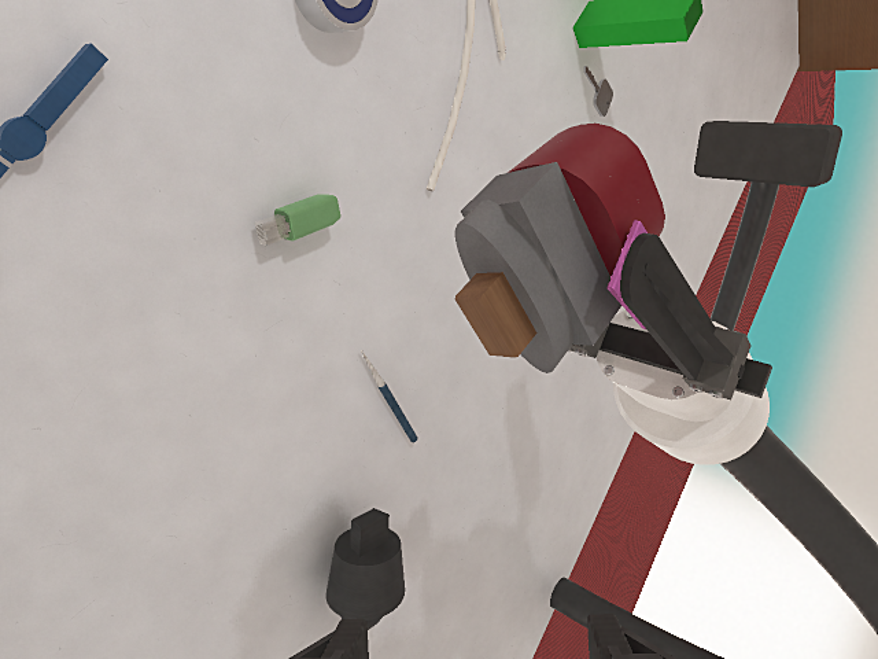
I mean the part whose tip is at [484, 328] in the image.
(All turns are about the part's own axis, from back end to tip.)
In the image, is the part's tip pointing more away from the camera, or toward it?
Toward
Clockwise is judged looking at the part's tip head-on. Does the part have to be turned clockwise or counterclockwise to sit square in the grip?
Clockwise
